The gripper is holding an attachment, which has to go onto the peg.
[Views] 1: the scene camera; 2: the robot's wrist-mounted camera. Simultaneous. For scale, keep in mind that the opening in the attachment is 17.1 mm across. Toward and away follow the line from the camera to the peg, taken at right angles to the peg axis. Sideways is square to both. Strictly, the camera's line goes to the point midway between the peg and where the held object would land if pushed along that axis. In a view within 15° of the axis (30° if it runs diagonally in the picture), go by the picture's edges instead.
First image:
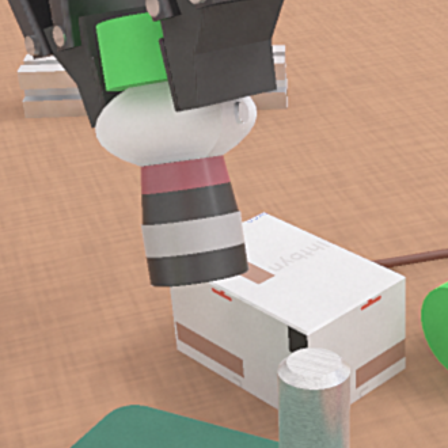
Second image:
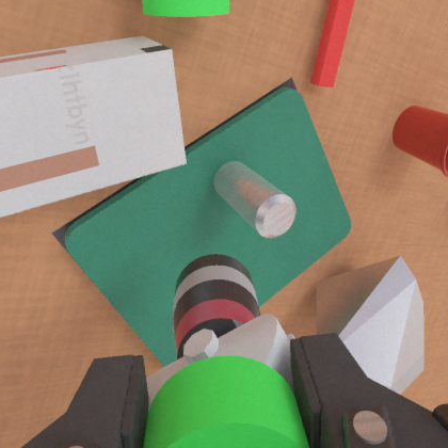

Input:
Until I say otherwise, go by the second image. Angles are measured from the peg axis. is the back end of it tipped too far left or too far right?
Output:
left
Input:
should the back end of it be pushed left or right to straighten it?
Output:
right
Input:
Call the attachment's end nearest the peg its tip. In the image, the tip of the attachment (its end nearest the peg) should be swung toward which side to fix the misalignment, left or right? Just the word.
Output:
left
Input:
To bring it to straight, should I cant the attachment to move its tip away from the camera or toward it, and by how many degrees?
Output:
Tip toward the camera, 17°
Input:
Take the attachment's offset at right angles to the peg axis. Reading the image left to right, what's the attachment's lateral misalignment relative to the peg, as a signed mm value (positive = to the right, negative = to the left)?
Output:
-28.6 mm
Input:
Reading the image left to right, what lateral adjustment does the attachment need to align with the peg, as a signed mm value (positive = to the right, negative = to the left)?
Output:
+28.6 mm
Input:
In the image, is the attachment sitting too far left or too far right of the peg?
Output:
Left
